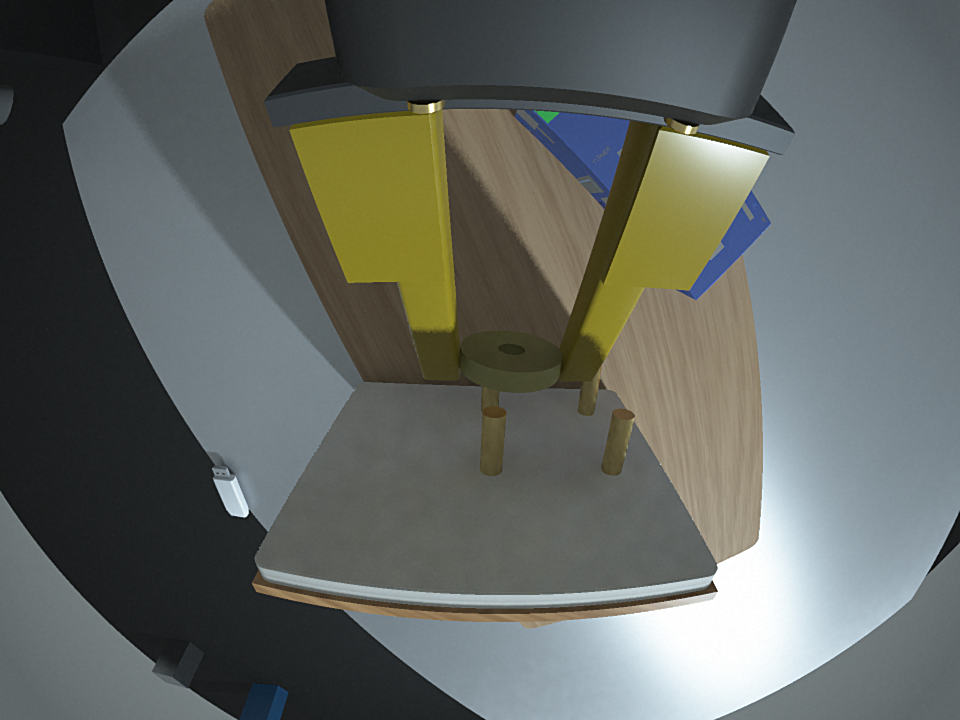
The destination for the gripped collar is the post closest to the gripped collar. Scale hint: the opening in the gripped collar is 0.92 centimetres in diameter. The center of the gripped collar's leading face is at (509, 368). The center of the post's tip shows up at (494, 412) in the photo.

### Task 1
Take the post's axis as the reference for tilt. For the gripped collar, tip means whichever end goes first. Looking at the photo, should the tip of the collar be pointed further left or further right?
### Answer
It should be pointed further right.
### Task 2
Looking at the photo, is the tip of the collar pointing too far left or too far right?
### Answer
It's pointing too far left.
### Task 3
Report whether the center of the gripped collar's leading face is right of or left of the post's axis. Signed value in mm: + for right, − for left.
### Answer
4
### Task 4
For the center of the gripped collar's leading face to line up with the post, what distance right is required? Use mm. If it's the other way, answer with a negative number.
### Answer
-4
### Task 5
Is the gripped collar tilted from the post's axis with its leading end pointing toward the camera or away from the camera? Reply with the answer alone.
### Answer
Away
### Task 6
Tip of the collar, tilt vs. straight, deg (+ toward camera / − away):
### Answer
-3.2°
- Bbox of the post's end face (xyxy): [482, 406, 506, 418]
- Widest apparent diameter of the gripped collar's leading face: 100 px
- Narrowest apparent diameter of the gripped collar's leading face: 44 px
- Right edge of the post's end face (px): (506, 412)
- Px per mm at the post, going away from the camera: 1.3
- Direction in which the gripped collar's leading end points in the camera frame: [-0.08, 0.90, 0.42]
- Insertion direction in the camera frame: [-0.03, 0.93, 0.37]
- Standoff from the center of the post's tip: 17 mm
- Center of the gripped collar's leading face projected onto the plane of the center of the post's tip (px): (506, 412)
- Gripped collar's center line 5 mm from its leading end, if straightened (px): (510, 354)
